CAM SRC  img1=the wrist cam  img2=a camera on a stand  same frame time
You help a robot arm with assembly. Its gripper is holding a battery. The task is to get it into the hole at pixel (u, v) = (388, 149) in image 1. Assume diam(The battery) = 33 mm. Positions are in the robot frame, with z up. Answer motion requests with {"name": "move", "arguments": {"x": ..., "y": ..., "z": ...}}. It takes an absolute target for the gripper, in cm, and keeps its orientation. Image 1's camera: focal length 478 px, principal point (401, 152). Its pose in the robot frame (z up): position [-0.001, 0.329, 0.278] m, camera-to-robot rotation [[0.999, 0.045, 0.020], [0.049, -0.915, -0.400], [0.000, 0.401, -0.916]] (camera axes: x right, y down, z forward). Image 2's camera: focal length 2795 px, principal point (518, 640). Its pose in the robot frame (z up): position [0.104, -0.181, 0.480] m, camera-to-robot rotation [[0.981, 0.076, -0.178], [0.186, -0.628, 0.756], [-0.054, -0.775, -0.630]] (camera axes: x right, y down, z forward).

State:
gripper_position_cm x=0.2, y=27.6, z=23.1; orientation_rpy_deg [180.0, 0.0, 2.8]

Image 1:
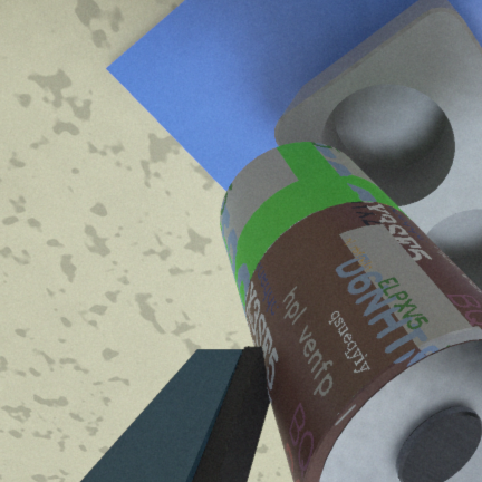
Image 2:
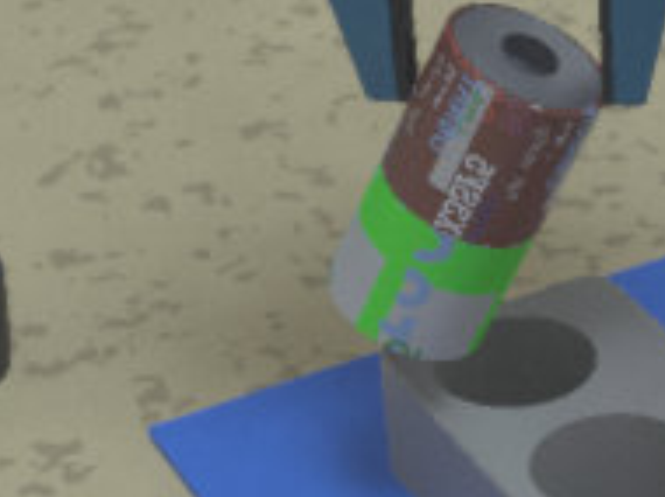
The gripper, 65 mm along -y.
{"name": "move", "arguments": {"x": 0.2, "y": 21.1, "z": 23.1}}
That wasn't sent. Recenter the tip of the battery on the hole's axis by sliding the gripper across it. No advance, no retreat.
{"name": "move", "arguments": {"x": 2.1, "y": 28.4, "z": 23.1}}
